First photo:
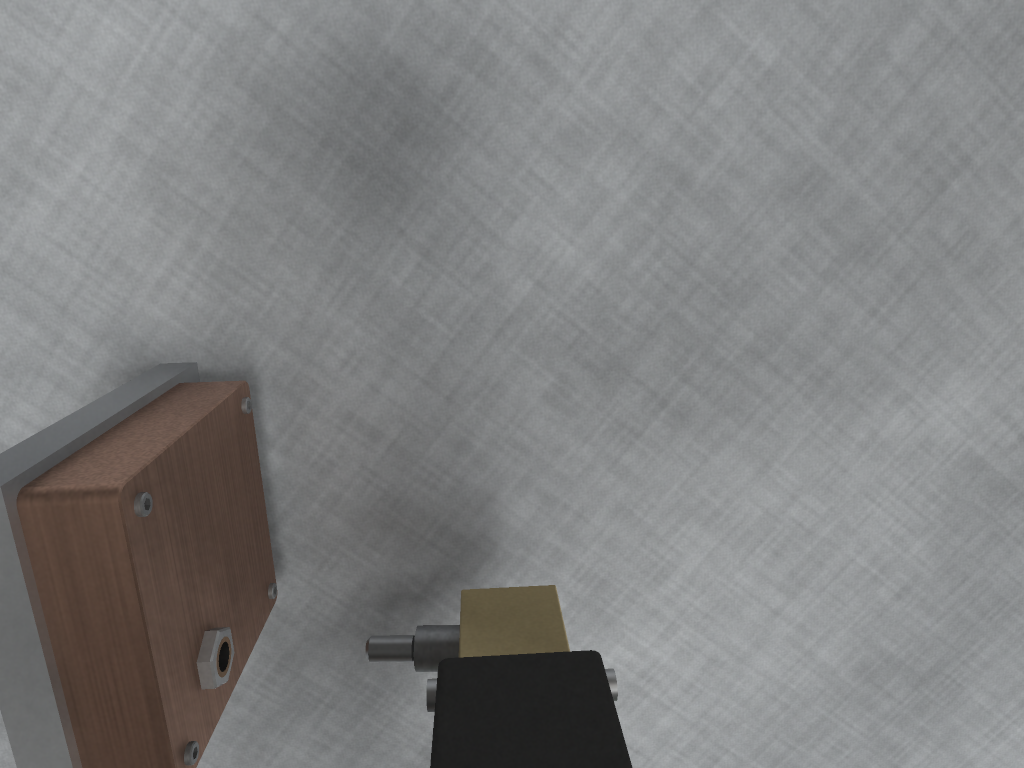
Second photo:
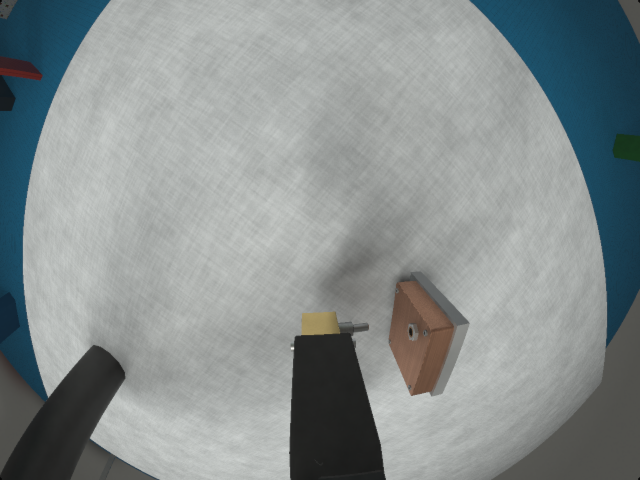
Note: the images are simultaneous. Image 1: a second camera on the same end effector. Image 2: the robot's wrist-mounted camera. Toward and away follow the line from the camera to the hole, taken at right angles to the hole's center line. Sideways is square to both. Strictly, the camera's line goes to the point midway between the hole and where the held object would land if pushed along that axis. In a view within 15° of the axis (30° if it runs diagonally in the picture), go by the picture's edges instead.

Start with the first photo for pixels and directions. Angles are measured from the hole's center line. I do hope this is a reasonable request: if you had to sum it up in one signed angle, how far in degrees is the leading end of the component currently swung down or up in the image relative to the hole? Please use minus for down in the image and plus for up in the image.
+2°
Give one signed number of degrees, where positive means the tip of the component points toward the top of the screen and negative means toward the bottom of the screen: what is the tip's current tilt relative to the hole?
2
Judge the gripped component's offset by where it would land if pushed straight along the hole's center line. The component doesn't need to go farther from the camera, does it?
No, it doesn't.
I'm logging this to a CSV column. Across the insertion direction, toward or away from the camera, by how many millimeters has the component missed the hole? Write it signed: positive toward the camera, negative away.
-7.2
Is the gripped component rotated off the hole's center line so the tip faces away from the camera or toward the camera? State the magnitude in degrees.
Away, 3°
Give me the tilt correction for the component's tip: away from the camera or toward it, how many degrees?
Toward the camera, 3°
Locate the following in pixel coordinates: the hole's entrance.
[224, 656]
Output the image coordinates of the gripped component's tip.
[367, 648]
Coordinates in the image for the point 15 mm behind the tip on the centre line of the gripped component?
[435, 648]
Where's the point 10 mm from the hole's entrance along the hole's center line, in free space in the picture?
[272, 654]
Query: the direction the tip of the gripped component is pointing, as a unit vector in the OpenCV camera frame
[-1.00, 0.02, 0.02]
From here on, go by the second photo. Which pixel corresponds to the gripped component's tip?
[368, 326]
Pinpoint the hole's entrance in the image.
[410, 332]
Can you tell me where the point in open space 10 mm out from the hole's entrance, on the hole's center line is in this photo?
[396, 334]
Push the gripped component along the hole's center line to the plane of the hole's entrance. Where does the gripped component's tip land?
[408, 321]
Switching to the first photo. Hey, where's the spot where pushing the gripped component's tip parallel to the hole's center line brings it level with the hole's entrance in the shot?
[236, 655]
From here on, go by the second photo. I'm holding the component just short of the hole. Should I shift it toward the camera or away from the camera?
I should shift it toward the camera.
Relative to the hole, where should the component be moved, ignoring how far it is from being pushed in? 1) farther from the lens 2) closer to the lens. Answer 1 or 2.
2
